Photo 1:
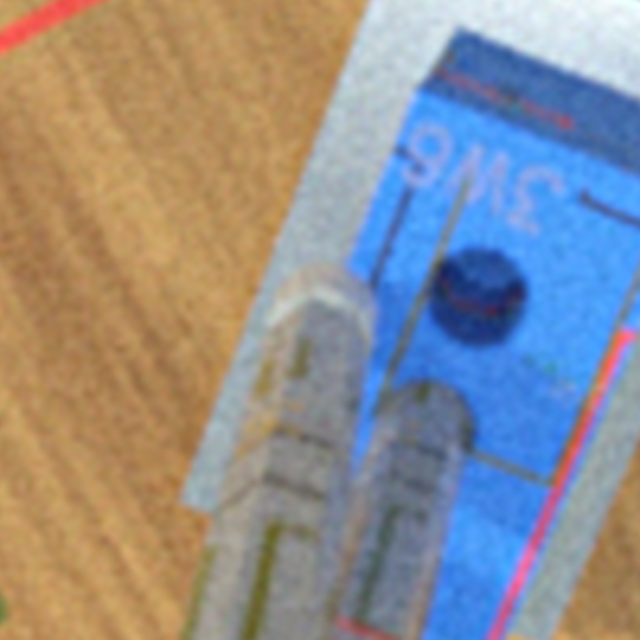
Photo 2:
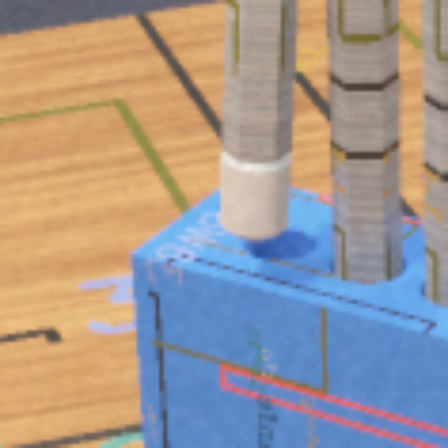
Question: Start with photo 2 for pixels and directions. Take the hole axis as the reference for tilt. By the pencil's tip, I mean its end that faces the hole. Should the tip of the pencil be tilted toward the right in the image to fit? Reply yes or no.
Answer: yes
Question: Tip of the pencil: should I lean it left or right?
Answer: Right.
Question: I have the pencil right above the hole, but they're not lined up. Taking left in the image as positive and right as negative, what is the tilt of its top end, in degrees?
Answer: -4°
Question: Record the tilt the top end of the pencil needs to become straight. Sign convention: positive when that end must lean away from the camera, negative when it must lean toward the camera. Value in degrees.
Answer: -3°
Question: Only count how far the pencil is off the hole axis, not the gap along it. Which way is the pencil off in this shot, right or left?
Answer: It's off to the left.
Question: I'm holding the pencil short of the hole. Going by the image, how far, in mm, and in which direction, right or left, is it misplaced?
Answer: 3 mm, left
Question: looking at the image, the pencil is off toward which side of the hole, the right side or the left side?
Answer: the left side
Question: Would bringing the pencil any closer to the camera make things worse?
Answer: Yes
